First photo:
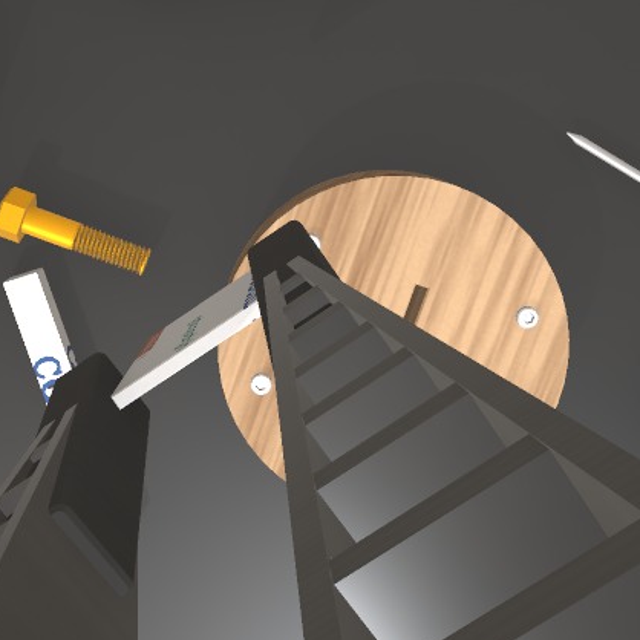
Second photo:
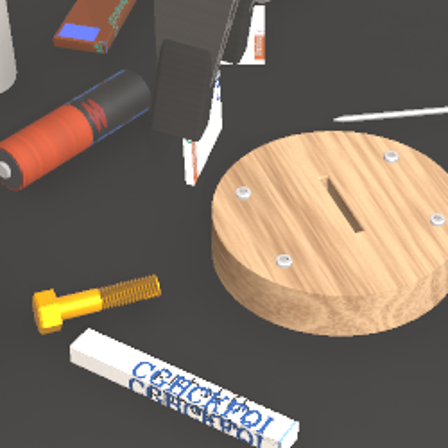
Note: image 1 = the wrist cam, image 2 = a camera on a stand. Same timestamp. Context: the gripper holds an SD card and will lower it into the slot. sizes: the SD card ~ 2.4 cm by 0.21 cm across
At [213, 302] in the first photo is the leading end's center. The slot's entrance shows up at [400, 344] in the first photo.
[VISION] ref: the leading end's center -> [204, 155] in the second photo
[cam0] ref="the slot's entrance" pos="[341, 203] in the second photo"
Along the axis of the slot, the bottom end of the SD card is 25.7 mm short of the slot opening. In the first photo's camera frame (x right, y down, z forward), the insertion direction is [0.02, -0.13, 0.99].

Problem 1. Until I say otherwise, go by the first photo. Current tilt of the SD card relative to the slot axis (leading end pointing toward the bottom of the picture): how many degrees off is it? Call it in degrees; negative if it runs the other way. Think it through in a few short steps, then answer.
Leading end at [213, 302]
30 mm back along its center line: [191, 349]
If it were straight, that would be at [201, 355]
The difference has a component of 5.4 px toward the top of the picture
At about 7.41 px/mm, that's 5.4 / 7.41 = 0.7 mm
Its tail end leans asin(0.7 / 30) = 1° that way, so its leading end points toward the bottom of the picture
So: +1

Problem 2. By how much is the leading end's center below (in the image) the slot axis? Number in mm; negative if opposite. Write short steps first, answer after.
Leading end at [213, 302], slot at [400, 344]
Gap along the axis ≈ 25.7 mm
Pushed straight in, it lands at [219, 272]
Its miss has a component of 71.2 px toward the top of the picture
Scale that way ≈ 5.01 px/mm
Offset = 71.2 / 5.01 = 14.2 mm
So: -14.2

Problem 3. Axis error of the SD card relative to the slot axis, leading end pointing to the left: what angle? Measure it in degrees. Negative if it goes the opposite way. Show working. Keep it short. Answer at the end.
Leading end at [213, 302]
30 mm back along its center line: [191, 349]
If it were straight, that would be at [201, 355]
The difference has a component of 10.1 px to the left
At about 7.62 px/mm, that's 10.1 / 7.62 = 1.3 mm
Its tail end leans asin(1.3 / 30) = 2° that way, so its leading end points to the right
So: -2

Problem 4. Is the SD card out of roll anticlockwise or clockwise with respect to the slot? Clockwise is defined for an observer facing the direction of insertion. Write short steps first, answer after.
Across its leading end, its midline runs from [209, 297] to [216, 307]
Matched to the slot, that would run from [207, 300] to [219, 304]
So it's rolled about 37° clockwise
So: Clockwise

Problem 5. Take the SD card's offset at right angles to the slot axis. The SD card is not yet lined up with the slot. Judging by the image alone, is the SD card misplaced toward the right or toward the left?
Toward the left
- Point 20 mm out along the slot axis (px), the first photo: [419, 376]
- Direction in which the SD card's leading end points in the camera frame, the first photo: [0.07, -0.10, 0.99]
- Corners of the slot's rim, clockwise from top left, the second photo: [319, 178], [327, 176], [363, 229], [355, 232]
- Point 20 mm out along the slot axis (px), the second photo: [344, 145]
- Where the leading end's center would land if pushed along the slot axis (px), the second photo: [204, 232]
